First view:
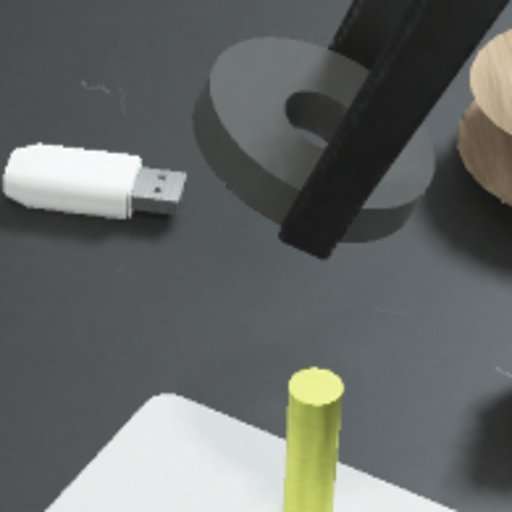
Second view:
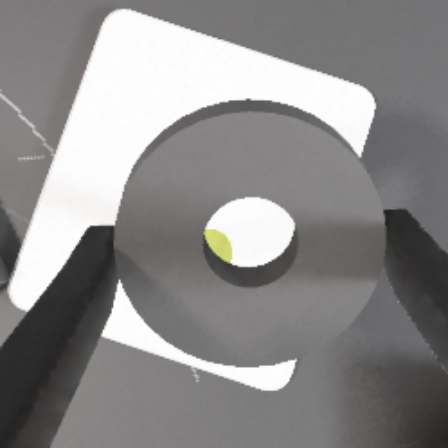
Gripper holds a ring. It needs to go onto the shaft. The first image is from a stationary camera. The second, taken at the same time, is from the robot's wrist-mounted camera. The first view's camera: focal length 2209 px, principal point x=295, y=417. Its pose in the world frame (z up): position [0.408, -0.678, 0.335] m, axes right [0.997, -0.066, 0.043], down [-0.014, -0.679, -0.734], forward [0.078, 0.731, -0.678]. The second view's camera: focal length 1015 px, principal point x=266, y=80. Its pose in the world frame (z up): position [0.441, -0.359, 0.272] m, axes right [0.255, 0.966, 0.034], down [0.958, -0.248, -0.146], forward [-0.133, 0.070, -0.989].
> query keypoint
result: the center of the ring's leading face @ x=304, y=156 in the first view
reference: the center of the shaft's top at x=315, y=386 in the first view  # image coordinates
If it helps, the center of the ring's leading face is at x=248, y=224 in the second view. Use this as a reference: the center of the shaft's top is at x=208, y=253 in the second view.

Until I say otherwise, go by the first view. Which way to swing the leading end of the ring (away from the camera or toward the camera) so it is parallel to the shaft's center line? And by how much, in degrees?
Toward, 1.8°
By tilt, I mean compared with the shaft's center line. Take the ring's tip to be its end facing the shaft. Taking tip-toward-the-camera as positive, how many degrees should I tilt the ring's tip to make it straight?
1.8 degrees
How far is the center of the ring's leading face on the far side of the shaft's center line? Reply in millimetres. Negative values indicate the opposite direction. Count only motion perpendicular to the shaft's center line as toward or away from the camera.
9
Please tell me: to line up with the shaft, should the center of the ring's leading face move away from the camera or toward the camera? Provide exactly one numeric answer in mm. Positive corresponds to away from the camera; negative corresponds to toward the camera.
-9
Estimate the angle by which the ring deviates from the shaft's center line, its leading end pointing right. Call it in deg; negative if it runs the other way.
-20.9
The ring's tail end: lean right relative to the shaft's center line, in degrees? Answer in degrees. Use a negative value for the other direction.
20.9
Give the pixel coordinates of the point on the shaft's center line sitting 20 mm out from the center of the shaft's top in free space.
x=321, y=305
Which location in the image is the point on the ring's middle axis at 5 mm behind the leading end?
x=315, y=136
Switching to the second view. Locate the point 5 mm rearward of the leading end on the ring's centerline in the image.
x=250, y=234
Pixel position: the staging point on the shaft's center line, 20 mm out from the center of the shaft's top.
x=206, y=255
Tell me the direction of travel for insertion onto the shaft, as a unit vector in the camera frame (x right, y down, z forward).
[-0.03, 0.15, 0.99]
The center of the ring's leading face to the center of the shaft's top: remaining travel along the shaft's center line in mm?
47 mm
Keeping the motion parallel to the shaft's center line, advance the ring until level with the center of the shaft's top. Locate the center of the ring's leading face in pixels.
x=245, y=225
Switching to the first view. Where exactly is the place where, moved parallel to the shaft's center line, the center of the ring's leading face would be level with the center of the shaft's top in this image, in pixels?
x=293, y=355
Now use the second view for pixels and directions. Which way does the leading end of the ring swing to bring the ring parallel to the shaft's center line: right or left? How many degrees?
Right, 1.3°
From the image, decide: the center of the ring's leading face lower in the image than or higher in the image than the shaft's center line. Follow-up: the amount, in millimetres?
Higher, 6 mm
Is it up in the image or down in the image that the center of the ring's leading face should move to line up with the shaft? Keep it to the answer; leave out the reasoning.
Down
